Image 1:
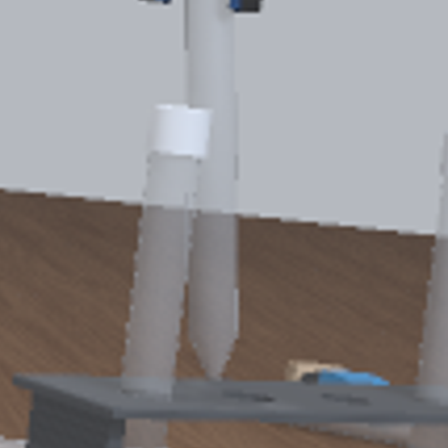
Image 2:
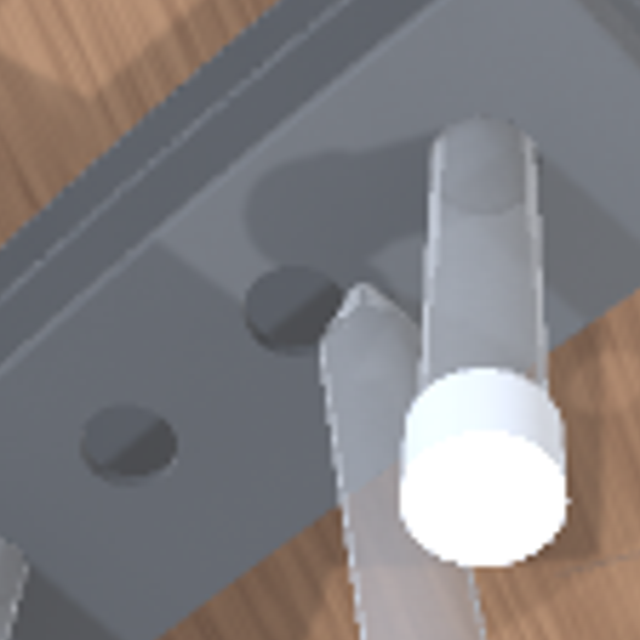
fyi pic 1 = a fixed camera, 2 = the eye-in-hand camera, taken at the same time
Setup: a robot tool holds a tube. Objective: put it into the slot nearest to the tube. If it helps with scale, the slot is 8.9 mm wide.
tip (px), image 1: (213,378)
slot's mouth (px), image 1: (248,396)
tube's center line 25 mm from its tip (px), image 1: (211,226)
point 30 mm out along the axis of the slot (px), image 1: (270,217)
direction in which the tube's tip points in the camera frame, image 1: [0.01, 1.00, -0.08]
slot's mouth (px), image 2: (295,312)
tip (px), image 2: (363,293)
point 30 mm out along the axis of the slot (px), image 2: (263,521)
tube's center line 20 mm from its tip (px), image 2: (390,453)
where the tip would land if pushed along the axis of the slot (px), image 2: (364,278)
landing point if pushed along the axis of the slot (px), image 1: (211,394)
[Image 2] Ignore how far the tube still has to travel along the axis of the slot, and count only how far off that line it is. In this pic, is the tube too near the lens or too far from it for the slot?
Too near
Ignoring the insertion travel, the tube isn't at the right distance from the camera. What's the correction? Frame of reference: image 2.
Move it farther from the camera.
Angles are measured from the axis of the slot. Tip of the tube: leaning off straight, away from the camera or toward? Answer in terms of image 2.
Toward
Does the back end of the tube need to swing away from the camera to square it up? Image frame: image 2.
No
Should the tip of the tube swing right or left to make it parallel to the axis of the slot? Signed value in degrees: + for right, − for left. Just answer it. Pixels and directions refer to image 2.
9.5
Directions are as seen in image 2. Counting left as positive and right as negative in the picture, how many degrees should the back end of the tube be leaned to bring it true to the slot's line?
9.5°
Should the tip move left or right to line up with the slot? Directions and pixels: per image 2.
left
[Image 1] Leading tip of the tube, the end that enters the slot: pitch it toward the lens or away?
Away
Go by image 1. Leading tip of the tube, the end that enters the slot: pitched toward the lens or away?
Toward the lens
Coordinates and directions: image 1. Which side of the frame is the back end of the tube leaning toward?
Left
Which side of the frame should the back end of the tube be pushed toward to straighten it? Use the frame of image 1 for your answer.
Right
